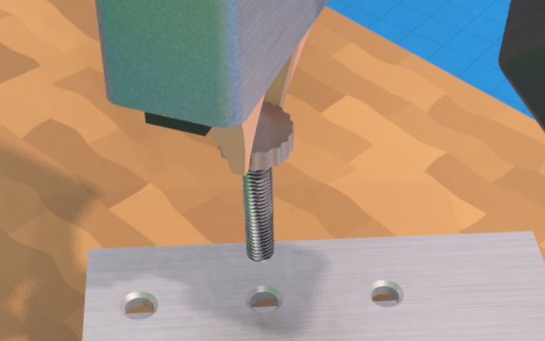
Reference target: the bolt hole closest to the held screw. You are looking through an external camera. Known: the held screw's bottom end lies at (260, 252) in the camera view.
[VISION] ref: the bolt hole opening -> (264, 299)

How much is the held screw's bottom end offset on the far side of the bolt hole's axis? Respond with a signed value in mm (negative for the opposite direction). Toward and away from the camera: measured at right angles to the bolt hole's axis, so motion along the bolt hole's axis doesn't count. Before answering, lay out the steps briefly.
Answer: Leading end at (260, 252), bolt hole at (264, 299)
Gap along the axis ≈ 23.5 mm
Pushed straight in, it lands at (259, 297)
Its miss has a component of 1.6 px away from the camera
Scale that way ≈ 2.02 px/mm
Offset = 1.6 / 2.02 = 0.8 mm
Answer: 0.8

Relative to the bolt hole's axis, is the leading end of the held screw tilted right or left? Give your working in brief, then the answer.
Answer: Leading end at (260, 252)
50 mm back along its center line: (256, 151)
If it were straight, that would be at (263, 142)
The difference has a component of 6.9 px left
At about 3.12 px/mm, that's 6.9 / 3.12 = 2.2 mm
Its upper end leans asin(2.2 / 50) = 3° that way, so its leading end points right
Answer: Right

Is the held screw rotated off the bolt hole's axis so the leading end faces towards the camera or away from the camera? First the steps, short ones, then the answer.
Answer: Leading end at (260, 252)
50 mm back along its center line: (256, 151)
If it were straight, that would be at (263, 142)
The difference has a component of 8.9 px towards the camera
At about 1.98 px/mm, that's 8.9 / 1.98 = 4.5 mm
Its upper end leans asin(4.5 / 50) = 5° that way, so its leading end points away from the camera
Answer: Away

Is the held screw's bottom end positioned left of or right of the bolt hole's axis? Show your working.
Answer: Leading end at (260, 252), bolt hole at (264, 299)
Gap along the axis ≈ 23.5 mm
Pushed straight in, it lands at (259, 297)
Its miss has a component of 5.3 px left
Scale that way ≈ 2.73 px/mm
Offset = 5.3 / 2.73 = 1.9 mm
Answer: Left

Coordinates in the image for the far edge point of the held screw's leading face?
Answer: (260, 242)

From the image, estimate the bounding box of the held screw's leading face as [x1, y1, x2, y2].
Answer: [246, 242, 273, 262]
